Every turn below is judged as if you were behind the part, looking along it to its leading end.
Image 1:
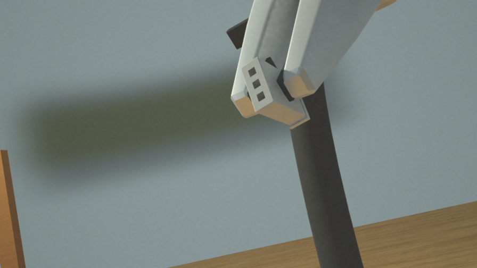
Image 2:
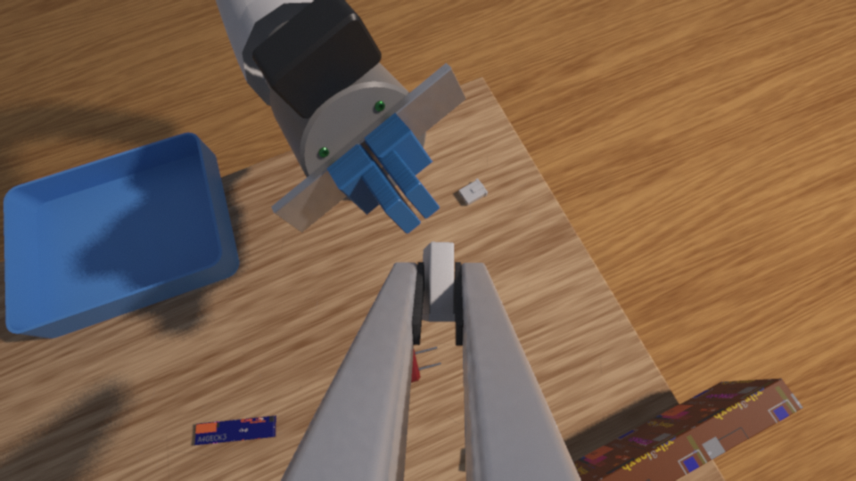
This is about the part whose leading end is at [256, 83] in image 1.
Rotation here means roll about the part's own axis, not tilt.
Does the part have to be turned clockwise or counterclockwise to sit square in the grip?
counterclockwise
